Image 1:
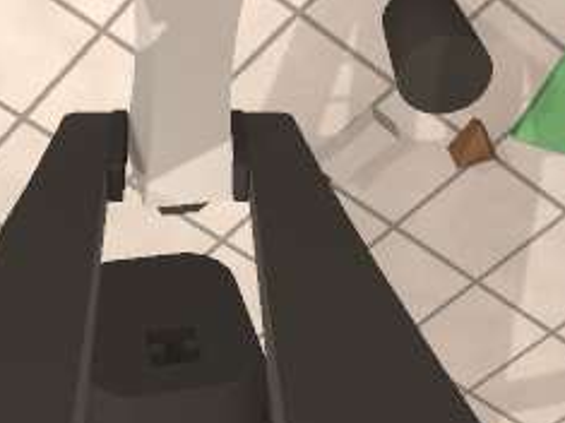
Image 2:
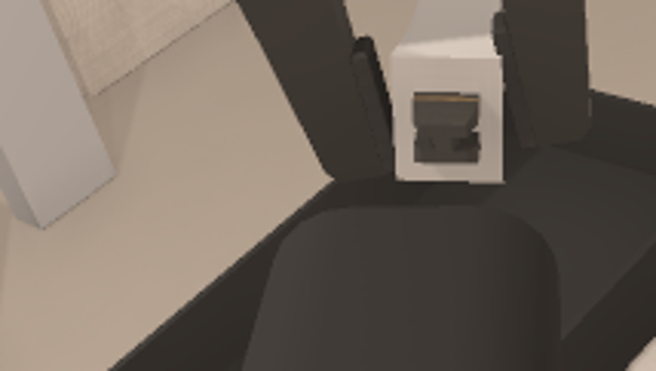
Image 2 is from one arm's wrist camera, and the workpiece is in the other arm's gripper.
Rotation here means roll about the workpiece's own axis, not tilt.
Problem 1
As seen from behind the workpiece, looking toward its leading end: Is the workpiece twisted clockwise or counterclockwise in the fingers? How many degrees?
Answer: 12 degrees counterclockwise

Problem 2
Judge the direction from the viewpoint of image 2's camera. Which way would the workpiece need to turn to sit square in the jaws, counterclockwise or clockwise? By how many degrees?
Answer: 12 degrees counterclockwise

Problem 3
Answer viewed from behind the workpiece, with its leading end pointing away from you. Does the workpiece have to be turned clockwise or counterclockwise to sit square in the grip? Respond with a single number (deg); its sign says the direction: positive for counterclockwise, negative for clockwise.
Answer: -12

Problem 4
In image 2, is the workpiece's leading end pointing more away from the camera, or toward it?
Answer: Toward

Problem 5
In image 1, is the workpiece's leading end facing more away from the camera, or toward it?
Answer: Away

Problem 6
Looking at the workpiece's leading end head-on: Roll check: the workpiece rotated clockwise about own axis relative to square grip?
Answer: Yes
